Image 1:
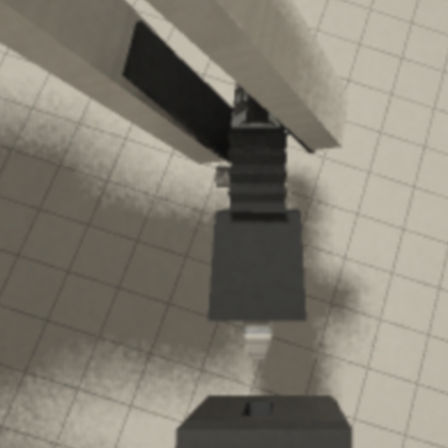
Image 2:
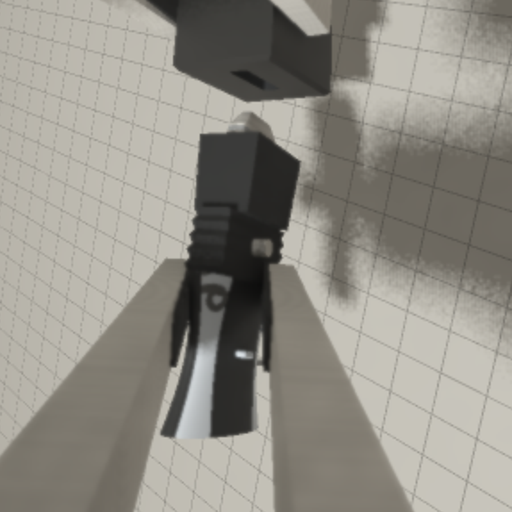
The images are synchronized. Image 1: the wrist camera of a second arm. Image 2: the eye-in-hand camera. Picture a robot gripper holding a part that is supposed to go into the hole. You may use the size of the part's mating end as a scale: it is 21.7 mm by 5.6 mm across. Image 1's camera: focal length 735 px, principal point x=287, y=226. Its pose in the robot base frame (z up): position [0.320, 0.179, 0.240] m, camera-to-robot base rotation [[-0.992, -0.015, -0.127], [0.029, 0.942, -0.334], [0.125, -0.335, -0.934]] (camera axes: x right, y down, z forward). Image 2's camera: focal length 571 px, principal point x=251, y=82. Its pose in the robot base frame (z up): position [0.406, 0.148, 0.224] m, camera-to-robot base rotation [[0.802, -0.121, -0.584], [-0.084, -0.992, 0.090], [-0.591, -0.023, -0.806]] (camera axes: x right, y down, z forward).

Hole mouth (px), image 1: x=258, y=408
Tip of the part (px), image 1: x=259, y=352
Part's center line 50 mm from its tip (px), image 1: x=260, y=117
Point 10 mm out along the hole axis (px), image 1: x=258, y=360
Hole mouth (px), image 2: x=255, y=80
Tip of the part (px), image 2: x=256, y=118
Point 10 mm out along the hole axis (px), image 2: x=254, y=113
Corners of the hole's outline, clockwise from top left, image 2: x=228, y=71, x=246, y=69, x=280, y=89, x=264, y=90
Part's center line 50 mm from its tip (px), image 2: x=232, y=294
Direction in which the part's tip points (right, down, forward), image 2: [0.13, -0.91, 0.39]
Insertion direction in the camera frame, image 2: [0.05, -0.96, 0.27]
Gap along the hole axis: 11.4 mm
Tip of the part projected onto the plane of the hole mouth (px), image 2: x=258, y=82
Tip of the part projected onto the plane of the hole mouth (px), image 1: x=259, y=407
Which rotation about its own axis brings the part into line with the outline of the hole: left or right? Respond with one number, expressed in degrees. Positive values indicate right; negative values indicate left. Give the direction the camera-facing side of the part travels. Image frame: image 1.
-0.3
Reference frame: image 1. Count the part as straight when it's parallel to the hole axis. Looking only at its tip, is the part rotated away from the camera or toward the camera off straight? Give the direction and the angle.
Away from the camera, 9.1°
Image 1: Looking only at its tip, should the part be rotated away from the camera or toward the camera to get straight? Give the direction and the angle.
Toward the camera, 9.1°
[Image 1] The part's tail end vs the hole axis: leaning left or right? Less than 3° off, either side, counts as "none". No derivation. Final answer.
none
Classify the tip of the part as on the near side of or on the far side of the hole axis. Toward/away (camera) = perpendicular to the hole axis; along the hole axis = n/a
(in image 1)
Far side
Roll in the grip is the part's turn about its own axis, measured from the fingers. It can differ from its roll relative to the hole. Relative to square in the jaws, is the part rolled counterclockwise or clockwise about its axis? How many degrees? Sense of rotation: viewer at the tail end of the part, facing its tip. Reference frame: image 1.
Counterclockwise, 29.6°
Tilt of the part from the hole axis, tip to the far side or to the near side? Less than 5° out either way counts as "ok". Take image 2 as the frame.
Far side
